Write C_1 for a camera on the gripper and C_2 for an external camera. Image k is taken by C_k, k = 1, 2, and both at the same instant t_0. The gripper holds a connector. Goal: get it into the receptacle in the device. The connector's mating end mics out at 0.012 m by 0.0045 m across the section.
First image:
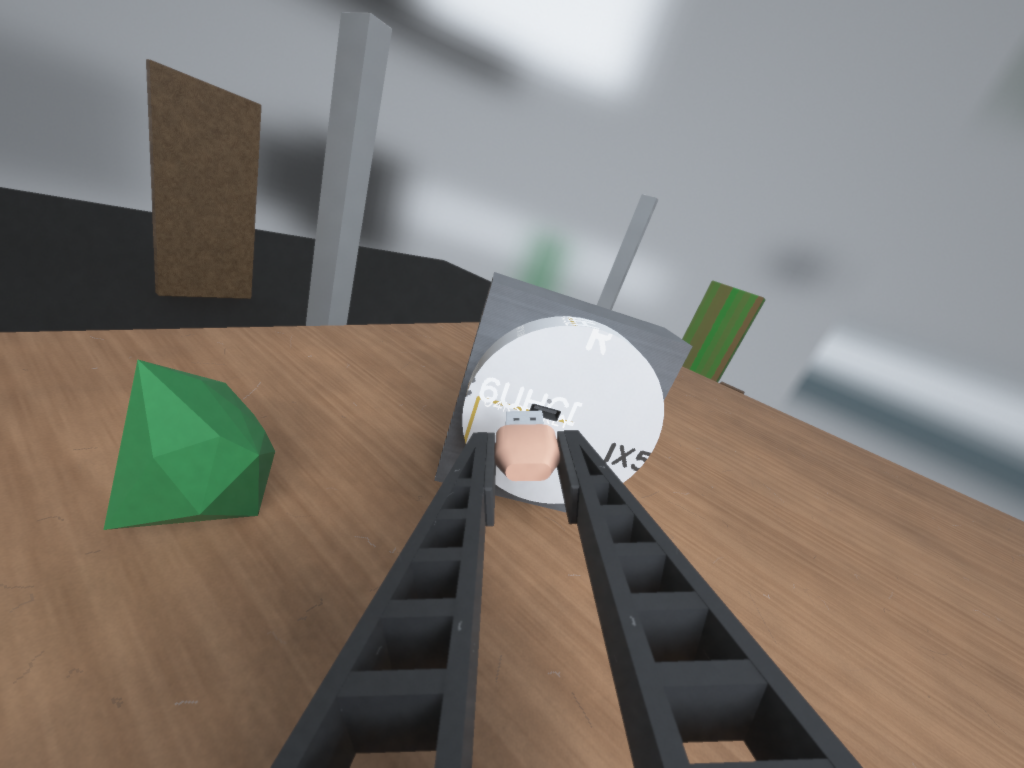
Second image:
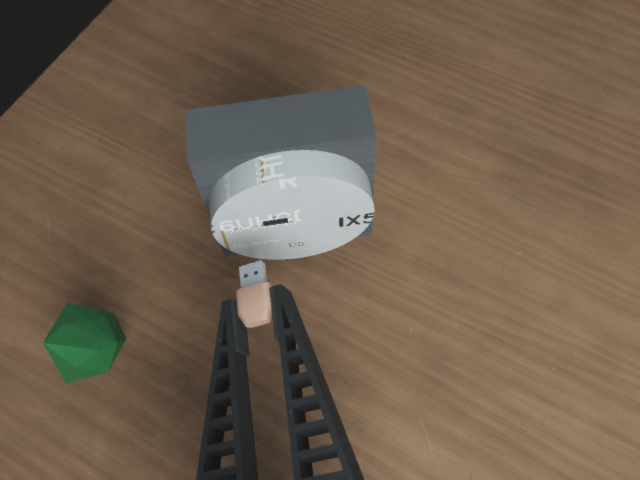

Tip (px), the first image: [523, 416]
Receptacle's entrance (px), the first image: [544, 412]
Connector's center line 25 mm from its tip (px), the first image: [527, 461]
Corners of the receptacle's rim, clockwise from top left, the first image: [532, 402], [561, 411], [557, 421], [528, 413]
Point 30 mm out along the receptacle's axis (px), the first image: [553, 453]
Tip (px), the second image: [251, 264]
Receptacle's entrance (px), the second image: [275, 222]
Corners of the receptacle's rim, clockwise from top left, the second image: [262, 221], [287, 217], [288, 222], [263, 226]
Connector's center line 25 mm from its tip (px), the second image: [256, 313]
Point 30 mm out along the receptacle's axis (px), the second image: [282, 275]
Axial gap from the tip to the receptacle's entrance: 26.5 mm
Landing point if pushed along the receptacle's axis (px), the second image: [247, 217]
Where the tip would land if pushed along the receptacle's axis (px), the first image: [520, 384]
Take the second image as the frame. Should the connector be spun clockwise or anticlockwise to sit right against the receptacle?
clockwise
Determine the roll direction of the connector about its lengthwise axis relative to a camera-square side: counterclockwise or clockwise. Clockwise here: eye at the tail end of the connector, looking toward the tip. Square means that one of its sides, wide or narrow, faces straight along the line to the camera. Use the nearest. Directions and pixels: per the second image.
Counterclockwise
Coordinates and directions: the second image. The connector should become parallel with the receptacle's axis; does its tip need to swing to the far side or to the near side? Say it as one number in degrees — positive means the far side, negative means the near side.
+1
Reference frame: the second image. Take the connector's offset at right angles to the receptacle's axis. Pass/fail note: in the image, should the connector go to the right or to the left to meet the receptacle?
To the right
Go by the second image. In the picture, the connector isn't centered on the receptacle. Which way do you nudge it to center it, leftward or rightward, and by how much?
Rightward, 13.9 mm
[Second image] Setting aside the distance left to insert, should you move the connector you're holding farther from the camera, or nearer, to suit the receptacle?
Farther
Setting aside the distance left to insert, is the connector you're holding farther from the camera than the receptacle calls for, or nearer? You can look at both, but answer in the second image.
Nearer
